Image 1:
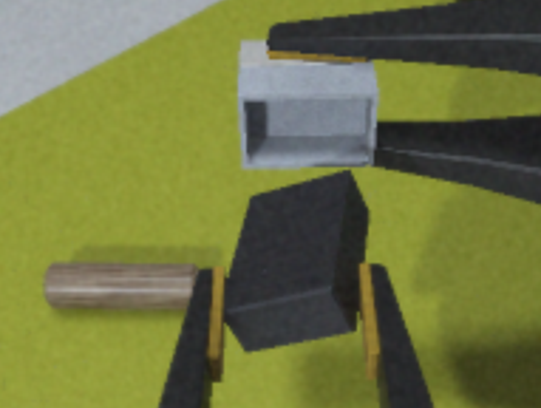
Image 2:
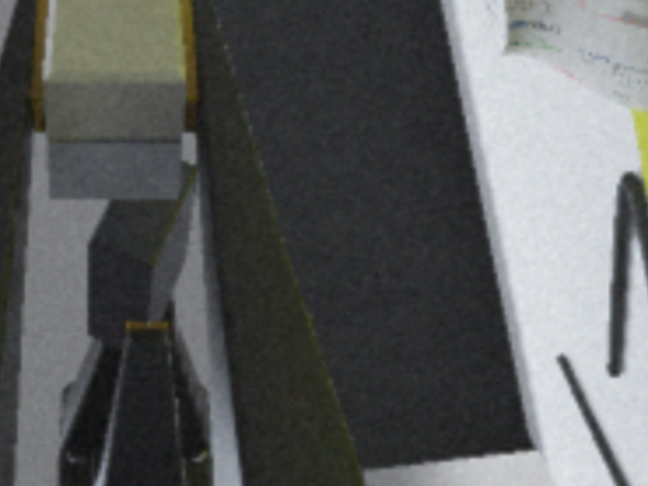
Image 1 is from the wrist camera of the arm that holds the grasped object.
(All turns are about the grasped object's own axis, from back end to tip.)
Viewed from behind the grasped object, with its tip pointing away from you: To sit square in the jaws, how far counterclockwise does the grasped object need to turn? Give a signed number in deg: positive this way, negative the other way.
-23
